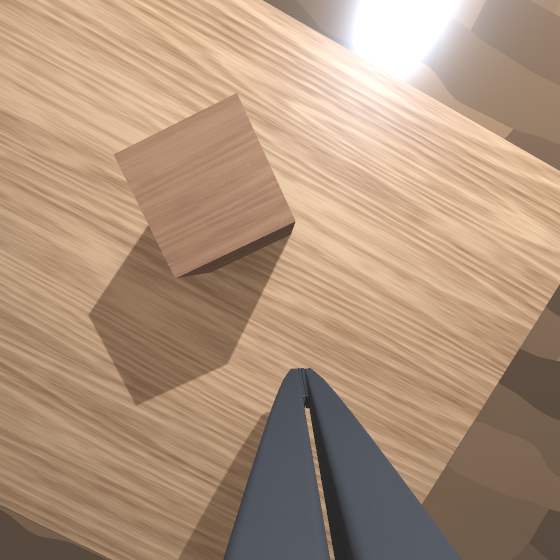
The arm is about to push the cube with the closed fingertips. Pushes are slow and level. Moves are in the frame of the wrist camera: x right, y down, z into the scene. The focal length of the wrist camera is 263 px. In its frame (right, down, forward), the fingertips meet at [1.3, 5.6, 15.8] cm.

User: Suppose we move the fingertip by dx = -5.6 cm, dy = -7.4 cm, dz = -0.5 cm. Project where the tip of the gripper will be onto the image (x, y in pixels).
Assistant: [205, 247]

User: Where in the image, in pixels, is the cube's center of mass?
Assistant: [220, 202]

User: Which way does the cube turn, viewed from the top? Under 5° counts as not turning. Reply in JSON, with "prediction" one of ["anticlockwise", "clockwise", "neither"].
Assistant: {"prediction": "clockwise"}

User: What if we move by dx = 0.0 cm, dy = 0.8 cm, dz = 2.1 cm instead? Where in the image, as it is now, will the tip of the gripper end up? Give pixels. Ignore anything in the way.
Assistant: [298, 373]
